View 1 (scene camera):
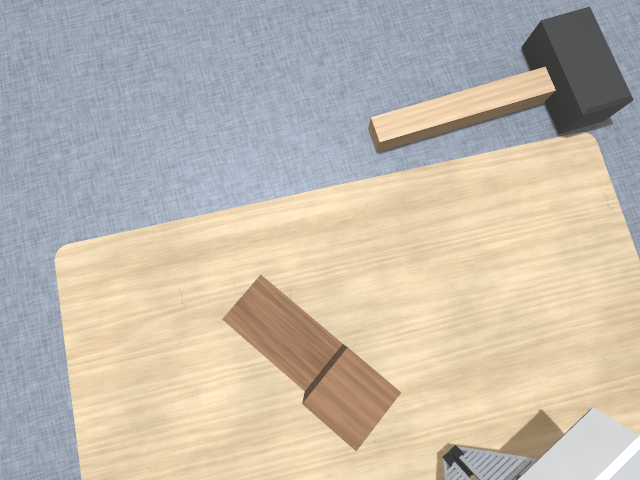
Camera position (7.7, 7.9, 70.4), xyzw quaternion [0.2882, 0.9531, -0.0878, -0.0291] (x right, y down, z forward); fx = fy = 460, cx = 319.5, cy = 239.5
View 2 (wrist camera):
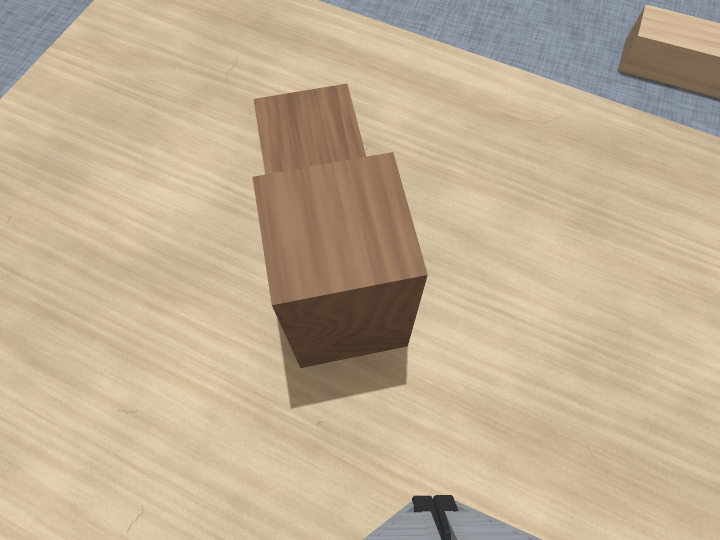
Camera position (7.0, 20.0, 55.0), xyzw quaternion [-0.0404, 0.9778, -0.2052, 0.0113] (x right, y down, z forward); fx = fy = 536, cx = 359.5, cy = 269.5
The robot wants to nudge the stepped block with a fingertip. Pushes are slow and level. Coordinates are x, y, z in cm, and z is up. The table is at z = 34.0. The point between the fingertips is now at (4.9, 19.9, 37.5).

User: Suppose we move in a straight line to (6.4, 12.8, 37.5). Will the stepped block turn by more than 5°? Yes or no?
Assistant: Yes

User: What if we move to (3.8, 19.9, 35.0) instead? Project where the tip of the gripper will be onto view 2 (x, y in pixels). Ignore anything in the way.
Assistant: (455, 509)
